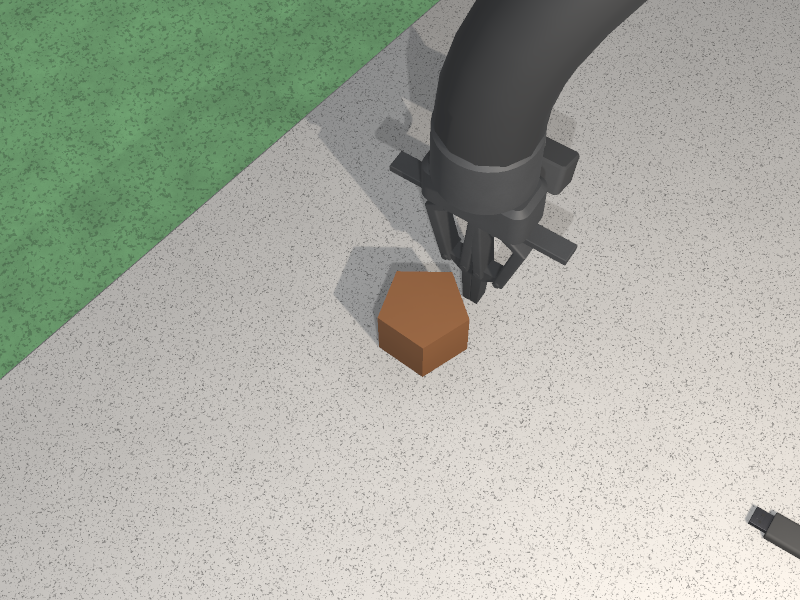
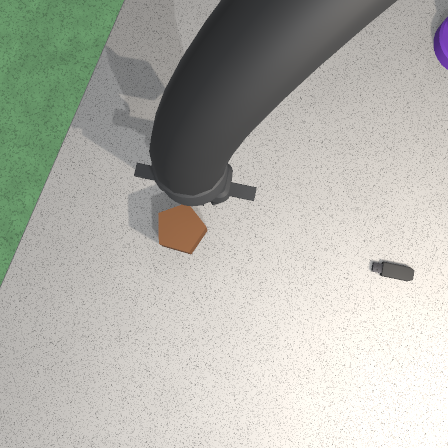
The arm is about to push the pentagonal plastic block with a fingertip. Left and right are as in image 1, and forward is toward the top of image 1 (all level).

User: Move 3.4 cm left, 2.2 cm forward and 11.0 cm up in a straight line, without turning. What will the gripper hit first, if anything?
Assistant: Nothing
